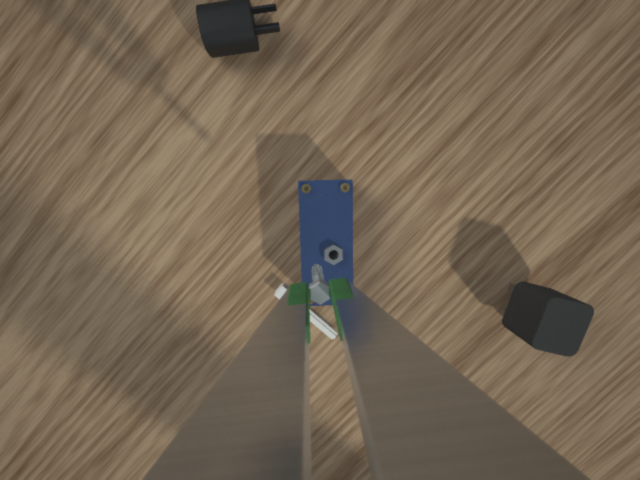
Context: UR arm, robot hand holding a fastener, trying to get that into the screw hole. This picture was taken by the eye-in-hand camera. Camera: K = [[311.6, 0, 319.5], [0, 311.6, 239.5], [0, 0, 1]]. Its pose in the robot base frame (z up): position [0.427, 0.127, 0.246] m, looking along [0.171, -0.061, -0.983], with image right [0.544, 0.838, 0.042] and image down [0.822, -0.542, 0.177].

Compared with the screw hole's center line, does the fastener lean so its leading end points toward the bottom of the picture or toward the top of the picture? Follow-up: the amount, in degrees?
0°
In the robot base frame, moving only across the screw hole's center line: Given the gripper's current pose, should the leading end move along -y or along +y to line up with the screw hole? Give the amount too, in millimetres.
10.4 mm +y
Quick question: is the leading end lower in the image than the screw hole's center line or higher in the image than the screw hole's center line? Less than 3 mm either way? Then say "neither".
neither
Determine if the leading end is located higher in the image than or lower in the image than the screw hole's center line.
higher
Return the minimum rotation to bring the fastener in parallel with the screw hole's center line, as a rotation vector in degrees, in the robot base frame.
[0, 0, 0]
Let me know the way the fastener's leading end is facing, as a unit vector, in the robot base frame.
[0.00, 0.00, -1.00]
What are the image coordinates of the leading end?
(316, 269)
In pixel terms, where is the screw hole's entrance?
(333, 254)
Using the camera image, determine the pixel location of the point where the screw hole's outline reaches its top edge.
(333, 250)
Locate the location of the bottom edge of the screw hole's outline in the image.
(333, 259)
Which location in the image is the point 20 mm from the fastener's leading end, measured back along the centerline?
(318, 279)
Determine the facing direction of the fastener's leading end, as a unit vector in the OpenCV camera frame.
[-0.04, -0.18, 0.98]
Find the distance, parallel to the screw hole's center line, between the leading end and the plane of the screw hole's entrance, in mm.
Can't tell exactly when looking along the axis: about 34 to 57 mm. A look from the side would help.
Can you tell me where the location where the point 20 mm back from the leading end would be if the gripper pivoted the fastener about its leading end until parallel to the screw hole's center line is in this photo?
(318, 279)
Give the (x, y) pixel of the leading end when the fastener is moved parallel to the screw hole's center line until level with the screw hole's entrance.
(314, 253)
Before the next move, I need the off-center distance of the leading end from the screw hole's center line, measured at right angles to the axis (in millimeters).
13.2
